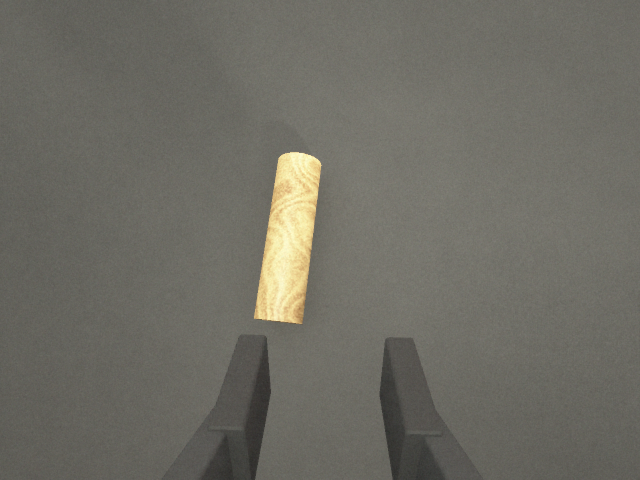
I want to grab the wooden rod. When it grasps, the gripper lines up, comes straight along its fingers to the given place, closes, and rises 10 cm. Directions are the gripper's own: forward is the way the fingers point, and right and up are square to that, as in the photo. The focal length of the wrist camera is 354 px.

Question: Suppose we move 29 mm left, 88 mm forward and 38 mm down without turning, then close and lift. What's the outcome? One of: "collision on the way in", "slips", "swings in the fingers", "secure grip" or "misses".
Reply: secure grip

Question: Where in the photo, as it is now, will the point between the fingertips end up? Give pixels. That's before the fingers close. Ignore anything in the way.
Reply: (276, 303)

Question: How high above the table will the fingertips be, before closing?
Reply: 24 mm
